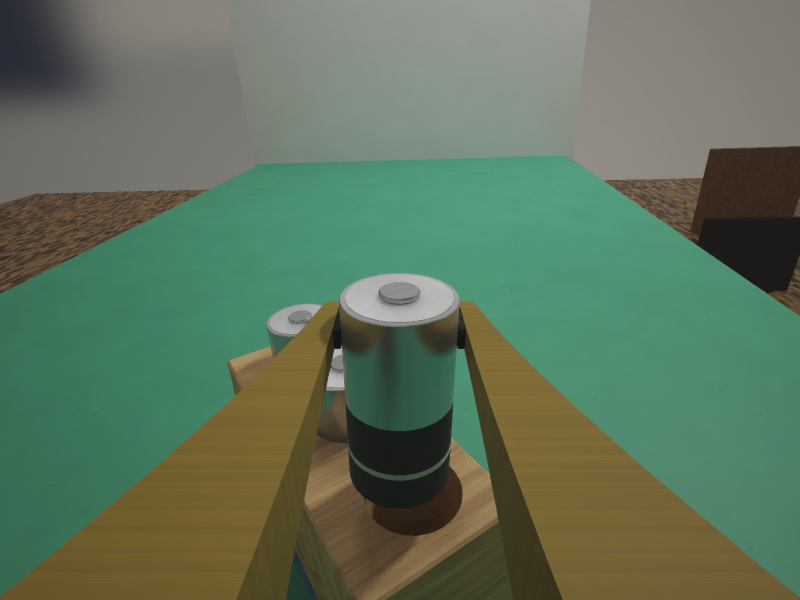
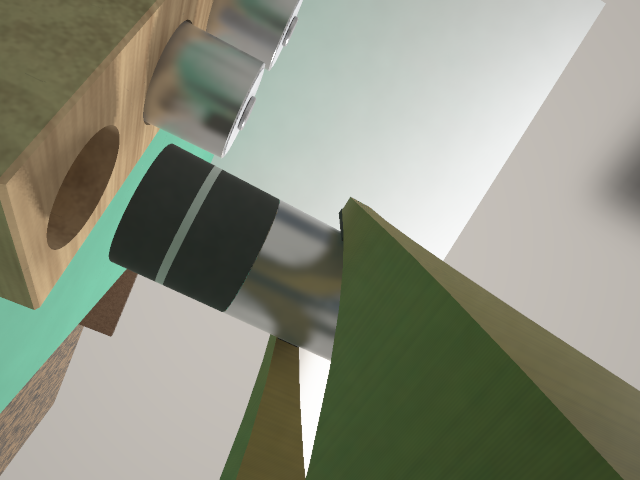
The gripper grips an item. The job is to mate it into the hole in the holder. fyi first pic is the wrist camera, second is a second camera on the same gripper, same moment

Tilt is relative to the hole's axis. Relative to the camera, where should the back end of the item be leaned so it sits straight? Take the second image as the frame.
Toward the camera

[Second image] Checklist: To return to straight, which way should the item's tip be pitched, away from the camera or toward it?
The tip should be pitched 2° away from the camera.

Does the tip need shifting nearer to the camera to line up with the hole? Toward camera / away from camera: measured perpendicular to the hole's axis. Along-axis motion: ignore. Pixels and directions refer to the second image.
no

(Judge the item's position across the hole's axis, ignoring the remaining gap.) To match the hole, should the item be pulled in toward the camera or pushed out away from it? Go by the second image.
Pushed out

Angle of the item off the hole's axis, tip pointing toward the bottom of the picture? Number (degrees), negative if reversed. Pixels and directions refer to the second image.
-2

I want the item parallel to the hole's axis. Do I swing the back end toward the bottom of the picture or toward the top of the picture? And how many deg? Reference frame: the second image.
up, 2 deg

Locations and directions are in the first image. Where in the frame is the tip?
(399, 467)

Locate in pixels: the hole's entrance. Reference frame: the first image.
(413, 490)

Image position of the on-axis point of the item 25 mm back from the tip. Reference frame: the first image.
(399, 389)

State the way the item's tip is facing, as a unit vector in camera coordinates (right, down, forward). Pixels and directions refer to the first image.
[0.00, 0.91, 0.42]

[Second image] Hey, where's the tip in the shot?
(141, 201)

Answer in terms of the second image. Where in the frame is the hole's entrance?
(86, 187)

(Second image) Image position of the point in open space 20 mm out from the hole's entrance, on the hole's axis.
(180, 229)

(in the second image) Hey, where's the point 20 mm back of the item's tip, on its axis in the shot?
(233, 246)

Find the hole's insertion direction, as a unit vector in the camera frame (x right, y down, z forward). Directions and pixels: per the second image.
[-0.89, -0.41, -0.18]

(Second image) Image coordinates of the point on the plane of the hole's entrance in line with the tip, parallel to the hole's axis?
(86, 176)

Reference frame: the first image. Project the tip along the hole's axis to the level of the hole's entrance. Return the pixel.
(401, 497)

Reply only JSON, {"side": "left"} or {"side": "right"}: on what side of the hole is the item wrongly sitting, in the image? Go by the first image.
{"side": "left"}
